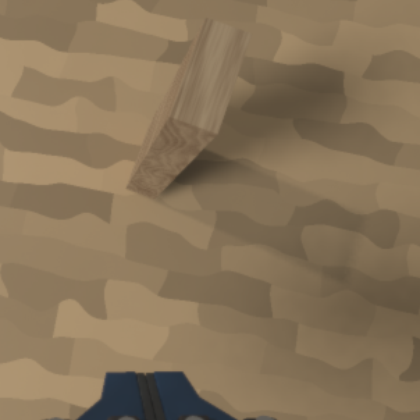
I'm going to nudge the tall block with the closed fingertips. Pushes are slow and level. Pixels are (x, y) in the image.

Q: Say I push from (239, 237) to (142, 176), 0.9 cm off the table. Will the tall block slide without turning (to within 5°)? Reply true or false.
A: false
